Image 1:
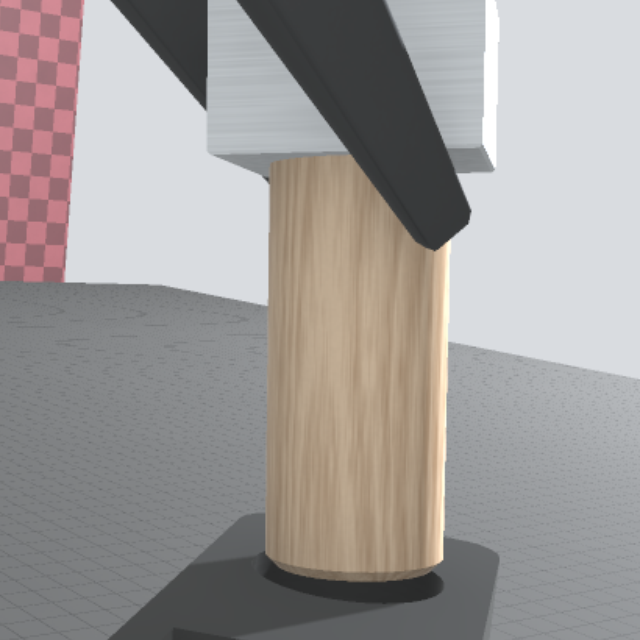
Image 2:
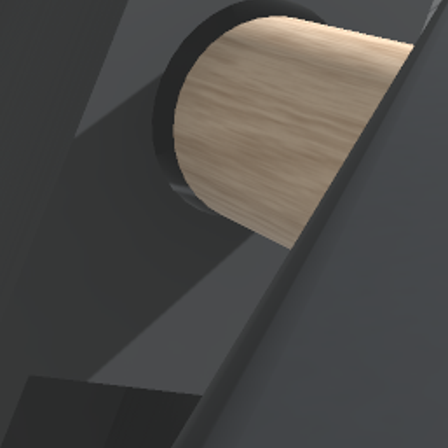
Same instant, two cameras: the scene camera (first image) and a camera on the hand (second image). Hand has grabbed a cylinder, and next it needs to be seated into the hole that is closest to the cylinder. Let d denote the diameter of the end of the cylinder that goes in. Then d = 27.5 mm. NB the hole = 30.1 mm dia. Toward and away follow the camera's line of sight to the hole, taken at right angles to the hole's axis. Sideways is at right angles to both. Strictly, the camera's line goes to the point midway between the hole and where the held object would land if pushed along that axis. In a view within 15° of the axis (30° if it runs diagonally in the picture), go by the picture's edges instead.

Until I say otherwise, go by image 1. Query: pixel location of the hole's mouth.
(347,572)

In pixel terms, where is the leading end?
(353,564)

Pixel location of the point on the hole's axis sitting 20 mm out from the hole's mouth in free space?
(361,448)

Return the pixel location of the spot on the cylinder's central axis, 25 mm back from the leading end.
(355,405)

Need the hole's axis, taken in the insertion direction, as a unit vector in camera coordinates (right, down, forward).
[-0.08, 0.98, 0.16]

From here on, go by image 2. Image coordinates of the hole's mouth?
(256,108)

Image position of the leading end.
(265,118)

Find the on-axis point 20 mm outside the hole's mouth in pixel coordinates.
(343,148)

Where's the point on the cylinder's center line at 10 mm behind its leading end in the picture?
(303,131)

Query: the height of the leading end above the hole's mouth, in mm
1.5

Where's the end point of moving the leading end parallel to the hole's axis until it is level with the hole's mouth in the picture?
(259,115)

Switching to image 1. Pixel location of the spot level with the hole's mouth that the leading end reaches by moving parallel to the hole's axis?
(352,574)

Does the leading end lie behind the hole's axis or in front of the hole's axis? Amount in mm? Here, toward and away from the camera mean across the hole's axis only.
0.8 mm in front

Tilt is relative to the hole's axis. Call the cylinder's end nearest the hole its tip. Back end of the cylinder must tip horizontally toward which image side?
Right

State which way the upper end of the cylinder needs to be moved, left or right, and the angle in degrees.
Right, 5 degrees

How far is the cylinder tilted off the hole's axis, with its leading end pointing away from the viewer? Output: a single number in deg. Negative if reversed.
-4

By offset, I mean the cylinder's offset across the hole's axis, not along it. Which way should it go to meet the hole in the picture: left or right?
Left

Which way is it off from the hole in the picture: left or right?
Right
